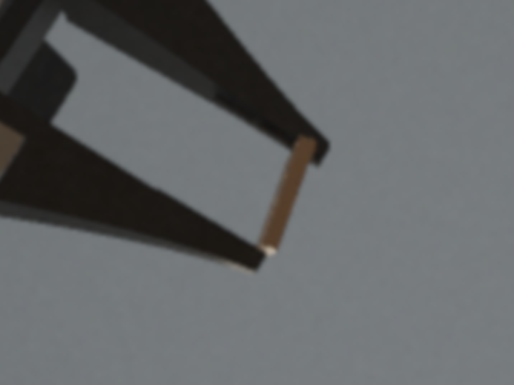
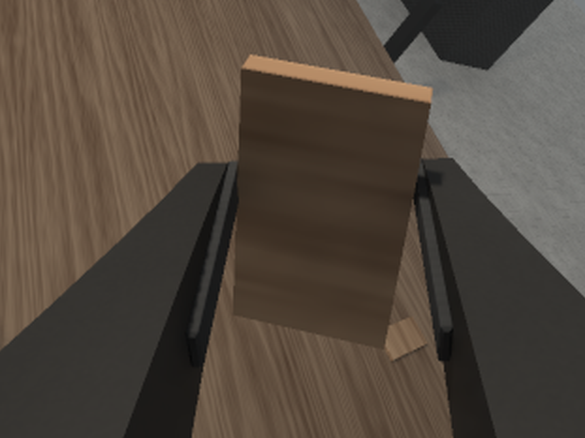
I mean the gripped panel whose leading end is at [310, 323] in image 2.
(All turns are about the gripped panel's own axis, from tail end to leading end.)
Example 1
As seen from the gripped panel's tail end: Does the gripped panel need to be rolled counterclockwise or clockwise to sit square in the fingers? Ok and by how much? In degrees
11° counterclockwise
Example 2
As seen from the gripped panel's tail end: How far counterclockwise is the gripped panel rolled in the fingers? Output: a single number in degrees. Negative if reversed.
-11
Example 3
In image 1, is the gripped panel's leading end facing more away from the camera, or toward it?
toward
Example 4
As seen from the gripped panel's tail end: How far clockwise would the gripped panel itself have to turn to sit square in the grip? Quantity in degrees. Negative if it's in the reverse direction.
-11
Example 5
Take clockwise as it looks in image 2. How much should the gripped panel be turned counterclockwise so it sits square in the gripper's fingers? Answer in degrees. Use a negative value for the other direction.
+11
